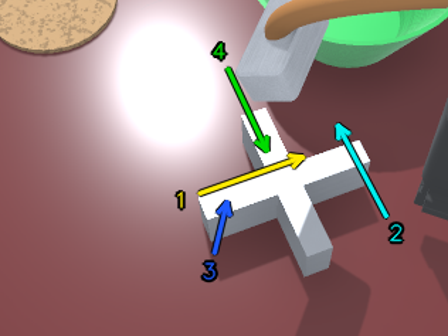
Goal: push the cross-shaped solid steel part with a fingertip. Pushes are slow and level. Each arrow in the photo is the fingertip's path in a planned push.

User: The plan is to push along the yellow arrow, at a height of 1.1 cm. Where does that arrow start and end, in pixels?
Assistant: From [199, 193] to [302, 157]

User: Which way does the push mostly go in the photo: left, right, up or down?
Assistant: right

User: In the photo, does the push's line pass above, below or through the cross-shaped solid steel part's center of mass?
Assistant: Above it

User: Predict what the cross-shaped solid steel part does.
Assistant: It slides, and turns clockwise by about 40° (seen from above).
